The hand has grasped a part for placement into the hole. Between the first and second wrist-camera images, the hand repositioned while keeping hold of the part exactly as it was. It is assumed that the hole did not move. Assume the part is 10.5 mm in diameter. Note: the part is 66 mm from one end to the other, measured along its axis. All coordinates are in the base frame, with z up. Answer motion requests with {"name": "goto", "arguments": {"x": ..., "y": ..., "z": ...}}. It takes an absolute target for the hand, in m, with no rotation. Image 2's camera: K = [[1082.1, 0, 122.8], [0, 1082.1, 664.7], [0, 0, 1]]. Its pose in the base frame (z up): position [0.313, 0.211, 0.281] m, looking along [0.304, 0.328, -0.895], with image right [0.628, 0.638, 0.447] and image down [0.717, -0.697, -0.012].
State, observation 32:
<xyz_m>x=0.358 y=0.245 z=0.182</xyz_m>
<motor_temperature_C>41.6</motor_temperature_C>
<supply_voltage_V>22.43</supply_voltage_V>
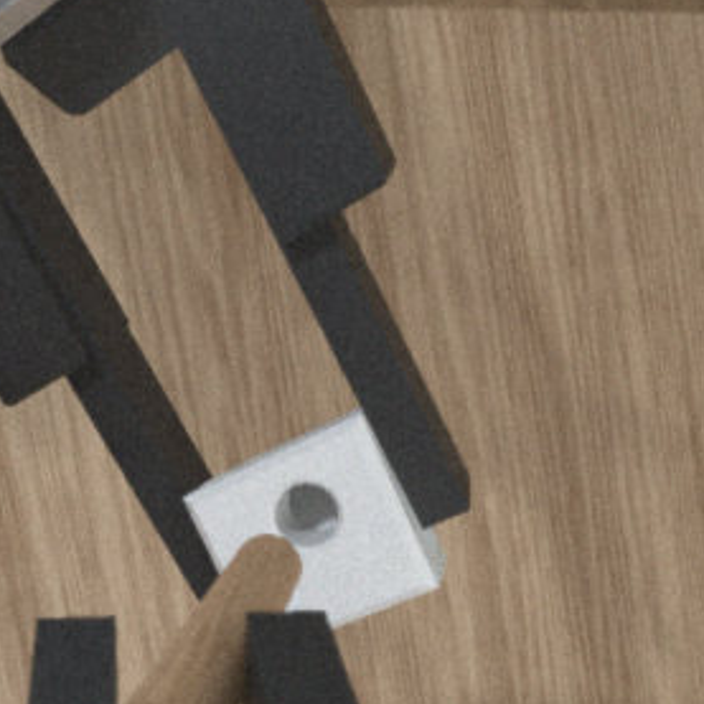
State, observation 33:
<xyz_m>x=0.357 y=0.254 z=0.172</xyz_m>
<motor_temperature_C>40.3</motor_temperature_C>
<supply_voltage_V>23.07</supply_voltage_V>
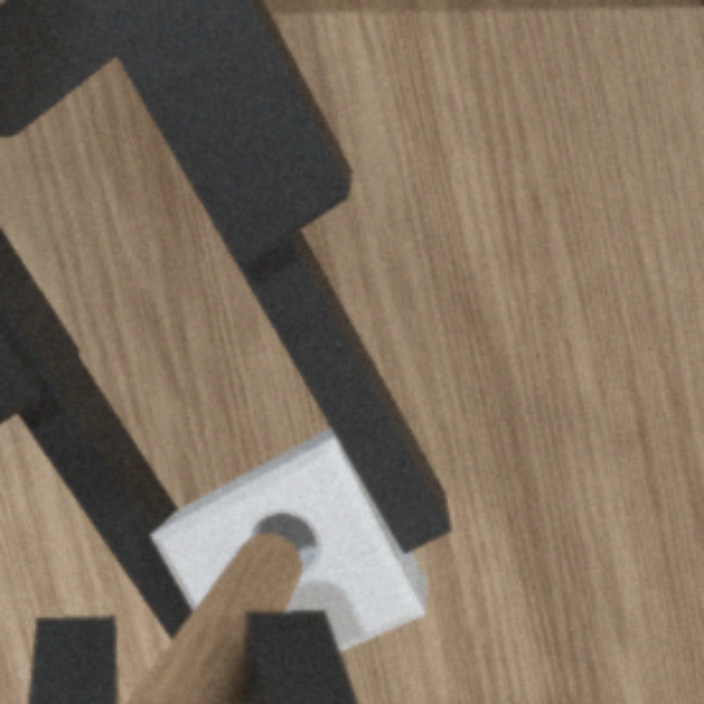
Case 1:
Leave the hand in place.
{"name": "goto", "arguments": {"x": 0.357, "y": 0.254, "z": 0.172}}

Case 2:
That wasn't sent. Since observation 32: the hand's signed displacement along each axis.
x=-0.001 y=0.009 z=-0.010
